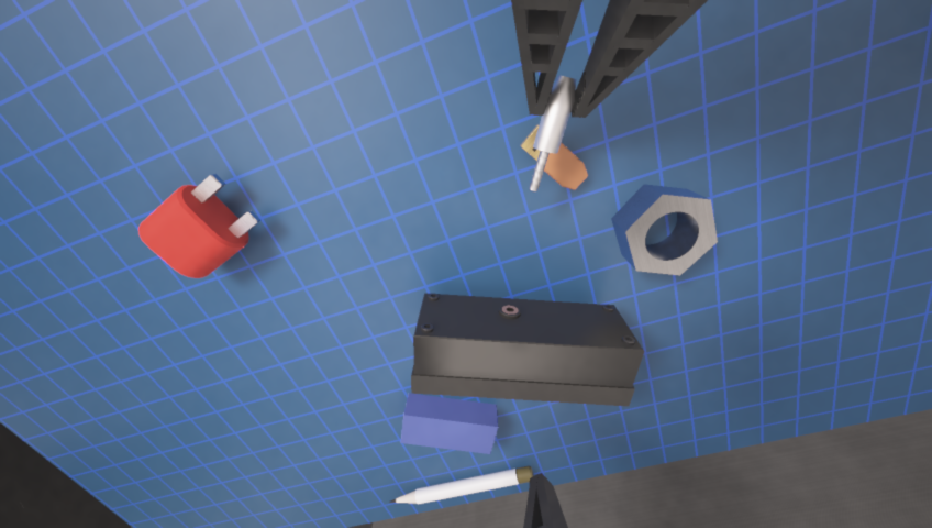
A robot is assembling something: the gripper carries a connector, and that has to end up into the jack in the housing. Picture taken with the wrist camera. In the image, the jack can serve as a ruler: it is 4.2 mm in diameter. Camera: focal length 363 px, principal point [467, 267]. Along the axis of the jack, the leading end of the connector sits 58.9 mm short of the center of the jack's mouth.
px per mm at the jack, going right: 2.0
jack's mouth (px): [510, 309]
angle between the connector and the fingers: 46°
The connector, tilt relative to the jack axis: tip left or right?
left
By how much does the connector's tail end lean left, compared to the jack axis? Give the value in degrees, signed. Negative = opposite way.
-9
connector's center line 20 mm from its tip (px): [546, 144]
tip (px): [532, 190]
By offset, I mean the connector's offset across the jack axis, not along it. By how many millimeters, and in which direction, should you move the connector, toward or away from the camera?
5.6 mm toward the camera
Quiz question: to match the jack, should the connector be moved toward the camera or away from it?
Toward it
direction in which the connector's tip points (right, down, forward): [-0.21, 0.85, 0.48]
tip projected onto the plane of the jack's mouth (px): [516, 304]
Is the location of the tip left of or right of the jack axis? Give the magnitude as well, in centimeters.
0.29 cm right
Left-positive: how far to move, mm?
2.9 mm
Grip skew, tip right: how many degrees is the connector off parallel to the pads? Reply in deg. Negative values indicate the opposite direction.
-9
